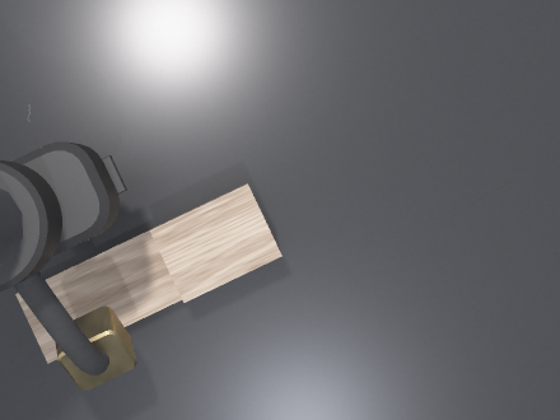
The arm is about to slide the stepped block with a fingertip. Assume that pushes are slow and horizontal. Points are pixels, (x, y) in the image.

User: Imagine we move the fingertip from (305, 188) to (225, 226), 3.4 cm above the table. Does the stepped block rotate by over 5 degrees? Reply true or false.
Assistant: false
